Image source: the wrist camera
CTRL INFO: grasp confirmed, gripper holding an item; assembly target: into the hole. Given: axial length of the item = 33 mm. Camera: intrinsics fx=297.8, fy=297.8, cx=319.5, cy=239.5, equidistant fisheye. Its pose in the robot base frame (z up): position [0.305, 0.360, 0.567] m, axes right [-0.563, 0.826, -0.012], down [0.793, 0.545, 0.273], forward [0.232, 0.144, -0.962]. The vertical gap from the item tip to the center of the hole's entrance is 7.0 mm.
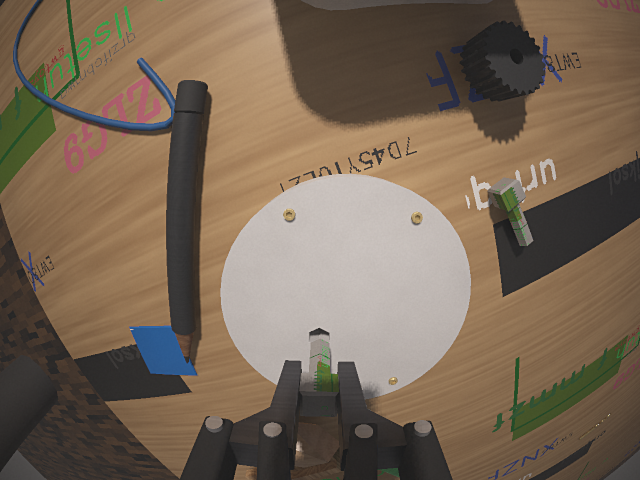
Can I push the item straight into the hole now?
Yes. It's lined up and straight, so slide it straight in.

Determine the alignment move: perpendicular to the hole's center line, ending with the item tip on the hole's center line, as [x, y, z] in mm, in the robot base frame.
[0.5, -0.2, 0.0]

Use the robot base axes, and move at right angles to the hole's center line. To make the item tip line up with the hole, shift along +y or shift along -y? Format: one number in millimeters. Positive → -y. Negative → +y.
0.2

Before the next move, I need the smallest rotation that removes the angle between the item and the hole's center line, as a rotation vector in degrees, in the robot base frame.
[0, 0, 0]

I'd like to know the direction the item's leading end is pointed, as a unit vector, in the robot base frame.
[0.00, 0.00, -1.00]

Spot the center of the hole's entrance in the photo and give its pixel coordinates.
[319, 337]

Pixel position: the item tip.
[320, 346]

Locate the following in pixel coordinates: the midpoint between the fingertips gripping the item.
[319, 374]

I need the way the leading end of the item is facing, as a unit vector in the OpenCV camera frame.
[0.01, -0.27, 0.96]

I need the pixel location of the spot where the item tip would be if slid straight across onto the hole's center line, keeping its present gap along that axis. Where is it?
[318, 347]

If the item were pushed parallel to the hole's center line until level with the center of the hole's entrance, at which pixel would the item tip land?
[320, 337]

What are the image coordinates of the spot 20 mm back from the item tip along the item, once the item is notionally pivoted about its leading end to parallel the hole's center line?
[319, 379]
